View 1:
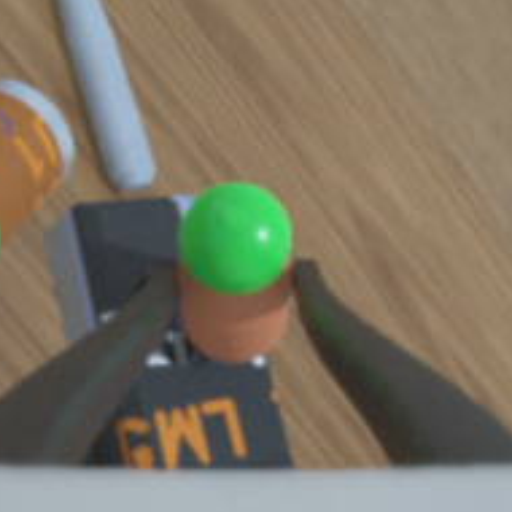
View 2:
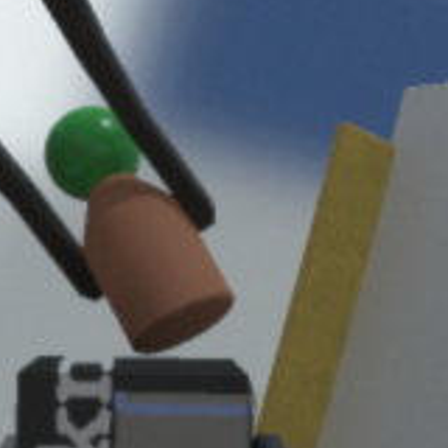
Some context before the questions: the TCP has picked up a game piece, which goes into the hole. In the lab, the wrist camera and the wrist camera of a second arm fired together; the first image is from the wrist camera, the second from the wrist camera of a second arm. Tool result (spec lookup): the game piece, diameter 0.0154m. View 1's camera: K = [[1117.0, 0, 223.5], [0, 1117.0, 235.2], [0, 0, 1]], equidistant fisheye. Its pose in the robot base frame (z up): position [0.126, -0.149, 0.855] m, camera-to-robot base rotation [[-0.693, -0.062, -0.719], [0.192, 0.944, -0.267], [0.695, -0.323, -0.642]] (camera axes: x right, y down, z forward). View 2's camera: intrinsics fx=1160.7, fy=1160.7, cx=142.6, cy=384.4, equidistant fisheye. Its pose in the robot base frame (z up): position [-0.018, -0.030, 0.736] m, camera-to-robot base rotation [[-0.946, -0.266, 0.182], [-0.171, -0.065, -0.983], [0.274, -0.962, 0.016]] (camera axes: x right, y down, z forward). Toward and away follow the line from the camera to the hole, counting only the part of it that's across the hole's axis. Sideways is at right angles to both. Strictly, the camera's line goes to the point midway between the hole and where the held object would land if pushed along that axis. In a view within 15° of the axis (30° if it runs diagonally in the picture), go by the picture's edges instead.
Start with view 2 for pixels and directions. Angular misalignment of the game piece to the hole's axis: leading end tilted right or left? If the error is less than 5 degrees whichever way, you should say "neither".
right
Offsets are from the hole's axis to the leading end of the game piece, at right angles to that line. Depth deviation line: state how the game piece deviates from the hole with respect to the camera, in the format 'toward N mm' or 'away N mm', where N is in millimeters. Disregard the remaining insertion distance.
toward 3 mm
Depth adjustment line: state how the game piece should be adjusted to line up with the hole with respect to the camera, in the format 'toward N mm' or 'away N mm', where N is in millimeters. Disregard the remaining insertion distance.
away 3 mm
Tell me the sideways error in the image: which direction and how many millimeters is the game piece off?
Right, 5 mm
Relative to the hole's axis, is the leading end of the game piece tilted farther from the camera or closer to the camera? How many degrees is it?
closer, 12 degrees
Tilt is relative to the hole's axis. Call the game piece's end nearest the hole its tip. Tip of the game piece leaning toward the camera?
Yes
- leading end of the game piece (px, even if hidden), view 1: (235, 313)
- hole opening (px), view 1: (180, 313)
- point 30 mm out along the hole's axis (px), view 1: (290, 249)
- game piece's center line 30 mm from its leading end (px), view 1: (235, 235)
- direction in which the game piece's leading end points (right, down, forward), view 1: [0.01, 0.38, 0.92]
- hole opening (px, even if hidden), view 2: (145, 372)
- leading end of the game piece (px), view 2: (185, 326)
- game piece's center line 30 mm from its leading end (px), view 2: (89, 148)
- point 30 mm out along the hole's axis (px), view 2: (151, 157)
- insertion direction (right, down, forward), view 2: [-0.02, 1.00, -0.06]
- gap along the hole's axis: 6 mm
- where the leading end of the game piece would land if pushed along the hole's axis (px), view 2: (184, 371)
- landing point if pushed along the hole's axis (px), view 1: (214, 324)
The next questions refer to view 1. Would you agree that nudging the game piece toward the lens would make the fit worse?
No
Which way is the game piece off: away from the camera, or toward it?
away
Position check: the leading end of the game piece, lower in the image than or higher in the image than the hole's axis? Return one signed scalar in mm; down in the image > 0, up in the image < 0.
+4
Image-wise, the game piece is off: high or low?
Low
